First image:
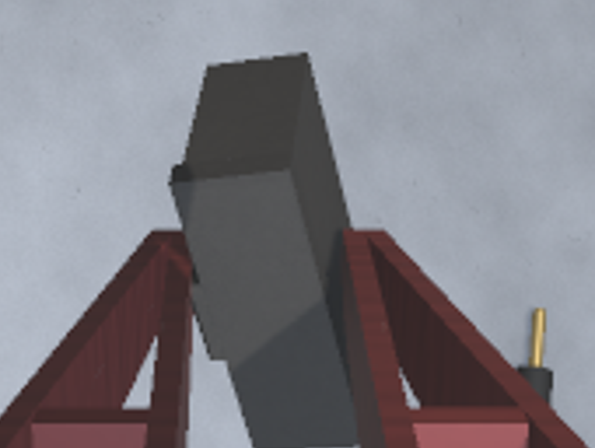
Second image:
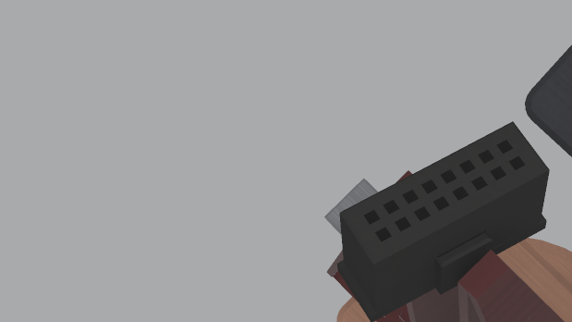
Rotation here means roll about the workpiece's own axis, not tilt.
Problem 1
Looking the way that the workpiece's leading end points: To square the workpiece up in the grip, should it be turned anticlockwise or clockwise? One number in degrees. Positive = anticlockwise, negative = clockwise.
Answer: -13
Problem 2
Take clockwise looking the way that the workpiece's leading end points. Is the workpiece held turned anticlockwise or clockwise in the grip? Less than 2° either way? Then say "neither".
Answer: anticlockwise
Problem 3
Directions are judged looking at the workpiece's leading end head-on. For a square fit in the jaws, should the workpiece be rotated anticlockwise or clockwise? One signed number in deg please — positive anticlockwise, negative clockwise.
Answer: 13
